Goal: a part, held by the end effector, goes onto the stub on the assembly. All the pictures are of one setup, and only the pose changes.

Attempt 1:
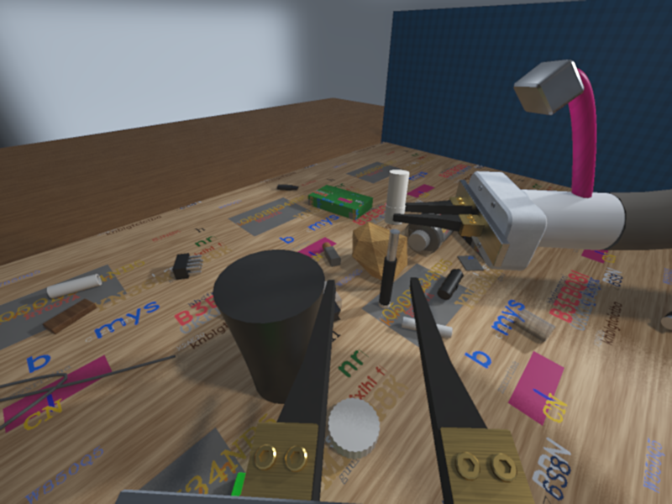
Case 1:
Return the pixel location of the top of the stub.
(394, 231)

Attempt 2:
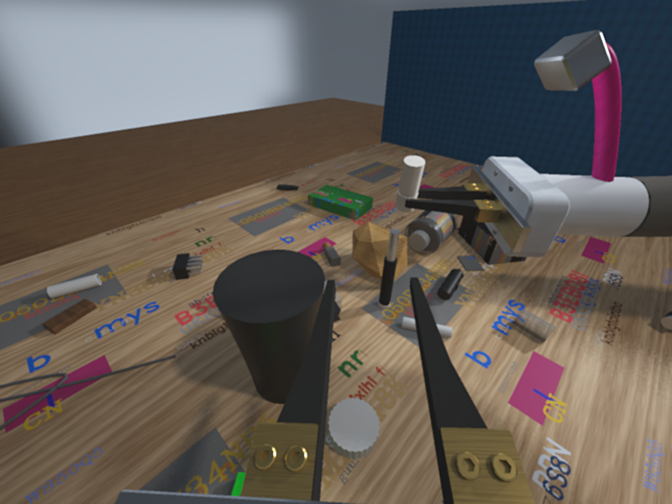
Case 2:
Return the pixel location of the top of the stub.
(394, 231)

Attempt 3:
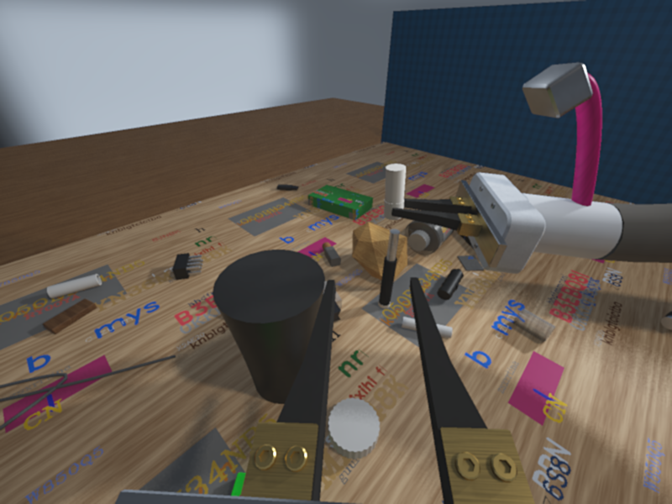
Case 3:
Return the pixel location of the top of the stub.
(394, 231)

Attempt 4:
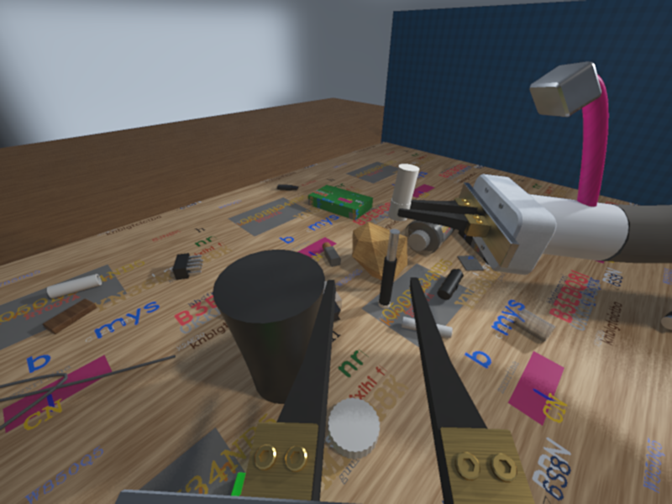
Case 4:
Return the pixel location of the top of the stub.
(394, 231)

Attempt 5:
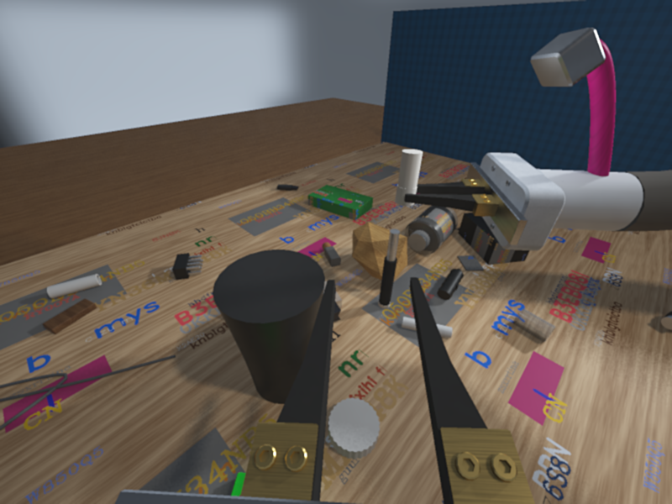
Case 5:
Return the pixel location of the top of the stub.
(394, 231)

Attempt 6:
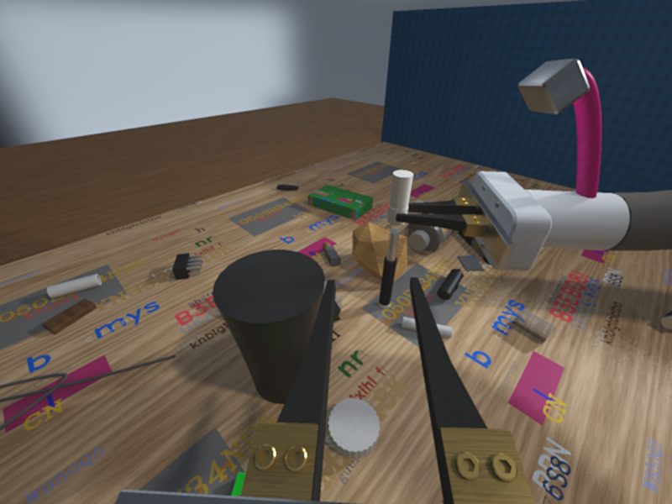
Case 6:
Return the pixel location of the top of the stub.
(394, 231)
